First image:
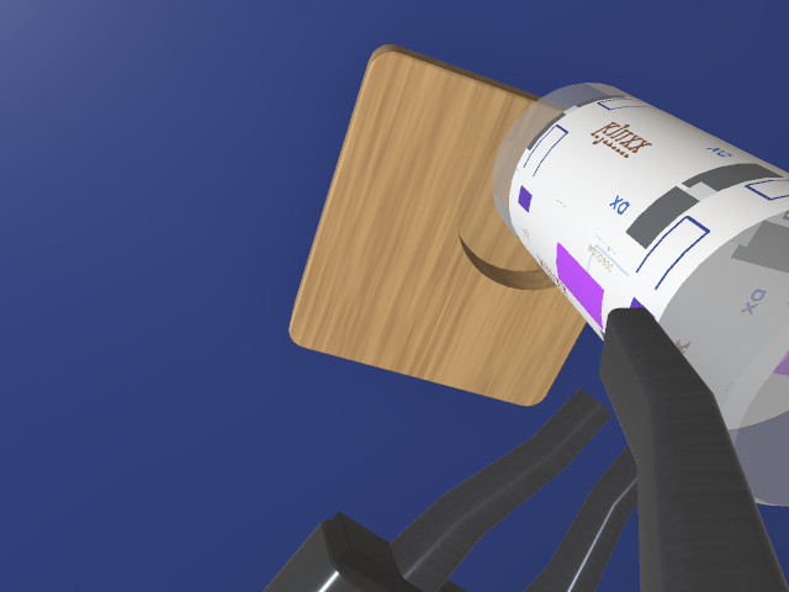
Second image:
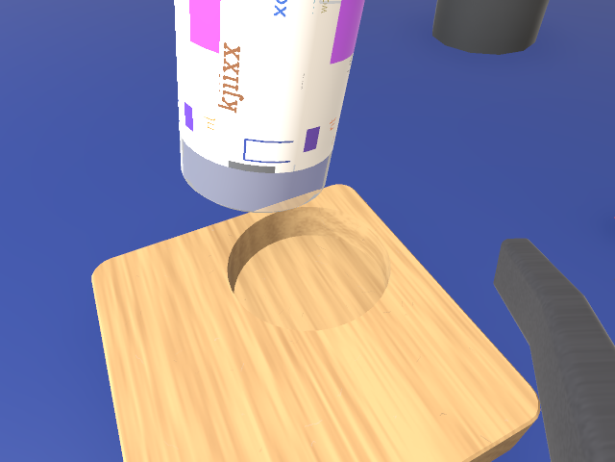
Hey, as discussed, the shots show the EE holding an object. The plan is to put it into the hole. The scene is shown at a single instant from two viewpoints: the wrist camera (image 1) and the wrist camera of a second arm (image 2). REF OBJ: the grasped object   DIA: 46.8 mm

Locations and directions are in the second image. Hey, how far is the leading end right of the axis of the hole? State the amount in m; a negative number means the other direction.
-0.015
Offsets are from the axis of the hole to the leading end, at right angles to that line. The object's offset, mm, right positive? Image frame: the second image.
-15 mm
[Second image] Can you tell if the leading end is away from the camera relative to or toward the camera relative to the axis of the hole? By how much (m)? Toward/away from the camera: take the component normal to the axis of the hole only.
Away, 0.018 m
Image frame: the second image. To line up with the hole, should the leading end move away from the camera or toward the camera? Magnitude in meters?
Toward, 0.018 m
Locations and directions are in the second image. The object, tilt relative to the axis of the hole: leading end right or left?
Left
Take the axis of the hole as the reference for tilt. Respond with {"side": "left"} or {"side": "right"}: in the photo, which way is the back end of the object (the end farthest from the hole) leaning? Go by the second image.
{"side": "right"}
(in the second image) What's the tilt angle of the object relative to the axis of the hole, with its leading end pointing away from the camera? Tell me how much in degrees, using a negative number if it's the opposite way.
-4
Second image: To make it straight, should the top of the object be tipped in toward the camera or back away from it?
It should be tipped 4 degrees in toward the camera.
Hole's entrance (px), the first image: [540, 215]
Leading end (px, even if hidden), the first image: [569, 166]
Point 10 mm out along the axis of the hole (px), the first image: [548, 227]
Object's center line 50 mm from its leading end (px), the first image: [670, 247]
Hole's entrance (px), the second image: [308, 260]
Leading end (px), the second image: [255, 172]
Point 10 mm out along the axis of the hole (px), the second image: [308, 240]
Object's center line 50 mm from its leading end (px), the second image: [269, 7]
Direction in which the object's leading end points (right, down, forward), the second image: [-0.15, 0.76, 0.64]
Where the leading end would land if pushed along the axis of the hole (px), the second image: [262, 227]
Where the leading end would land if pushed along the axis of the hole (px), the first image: [547, 143]
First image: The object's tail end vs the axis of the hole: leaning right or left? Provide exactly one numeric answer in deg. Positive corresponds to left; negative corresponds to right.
-10
